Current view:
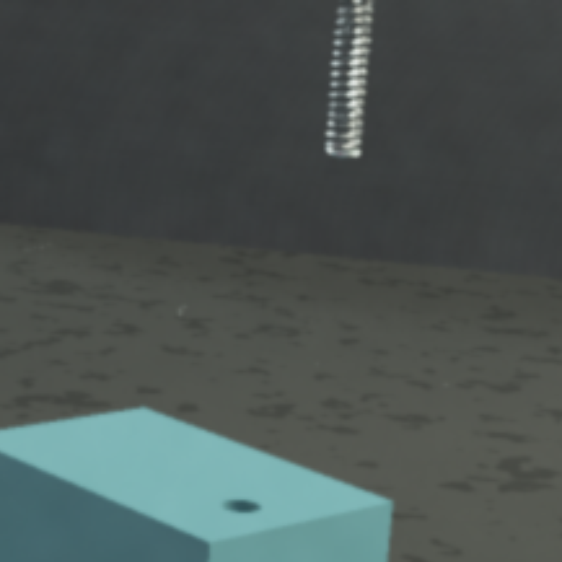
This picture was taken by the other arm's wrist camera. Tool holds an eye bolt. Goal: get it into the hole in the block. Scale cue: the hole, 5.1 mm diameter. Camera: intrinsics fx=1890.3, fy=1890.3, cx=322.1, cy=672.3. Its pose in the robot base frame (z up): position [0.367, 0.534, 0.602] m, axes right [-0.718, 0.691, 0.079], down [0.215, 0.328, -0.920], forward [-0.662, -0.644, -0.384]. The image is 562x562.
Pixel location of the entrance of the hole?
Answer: (240,506)
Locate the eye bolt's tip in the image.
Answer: (342,153)
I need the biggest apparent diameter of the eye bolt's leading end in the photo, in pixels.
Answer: 34
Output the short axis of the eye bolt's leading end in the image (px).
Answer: 6
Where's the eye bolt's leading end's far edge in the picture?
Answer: (342,150)
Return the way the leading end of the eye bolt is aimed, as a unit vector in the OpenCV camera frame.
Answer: [-0.08, 0.90, 0.43]
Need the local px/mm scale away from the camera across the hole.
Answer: 2.5
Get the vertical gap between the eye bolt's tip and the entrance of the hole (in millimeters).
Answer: 42.9
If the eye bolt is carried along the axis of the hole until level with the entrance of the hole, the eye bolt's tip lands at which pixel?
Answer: (313,514)
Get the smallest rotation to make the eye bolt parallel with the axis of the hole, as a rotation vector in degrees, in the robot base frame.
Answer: [2, -2, 0]
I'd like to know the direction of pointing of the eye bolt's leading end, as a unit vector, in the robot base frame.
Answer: [-0.03, -0.04, -1.00]
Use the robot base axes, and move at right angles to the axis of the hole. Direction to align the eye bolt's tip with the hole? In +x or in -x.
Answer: +x
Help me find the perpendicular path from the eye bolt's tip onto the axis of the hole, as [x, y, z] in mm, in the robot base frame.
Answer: [5.5, -7.1, 0.0]
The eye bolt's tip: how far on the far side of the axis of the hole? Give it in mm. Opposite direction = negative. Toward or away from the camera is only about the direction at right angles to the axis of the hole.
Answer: -1.3
